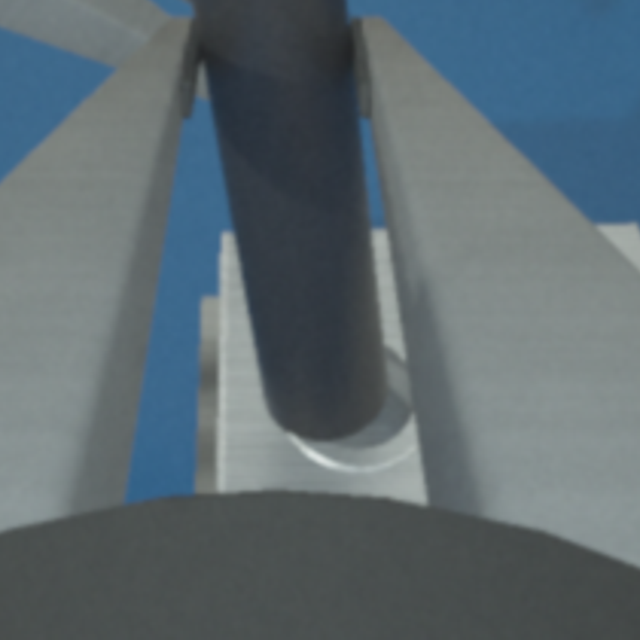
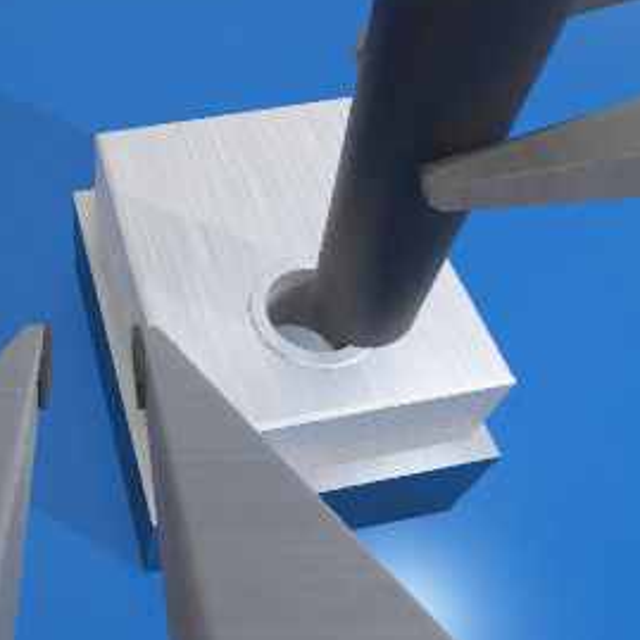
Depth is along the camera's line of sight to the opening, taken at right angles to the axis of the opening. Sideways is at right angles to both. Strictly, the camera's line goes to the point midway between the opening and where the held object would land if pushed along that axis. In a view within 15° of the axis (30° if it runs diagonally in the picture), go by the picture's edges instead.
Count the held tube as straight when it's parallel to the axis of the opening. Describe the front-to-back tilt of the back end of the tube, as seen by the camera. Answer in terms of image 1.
Leaning away from the camera

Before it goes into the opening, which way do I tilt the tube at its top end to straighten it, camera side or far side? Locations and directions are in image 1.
Camera side

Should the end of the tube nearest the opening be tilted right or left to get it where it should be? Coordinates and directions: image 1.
left

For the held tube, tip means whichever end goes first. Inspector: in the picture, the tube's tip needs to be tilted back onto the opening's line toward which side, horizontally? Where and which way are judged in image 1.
Left

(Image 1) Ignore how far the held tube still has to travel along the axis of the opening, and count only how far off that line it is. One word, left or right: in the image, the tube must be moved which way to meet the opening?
right

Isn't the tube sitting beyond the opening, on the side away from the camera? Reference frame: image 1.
No
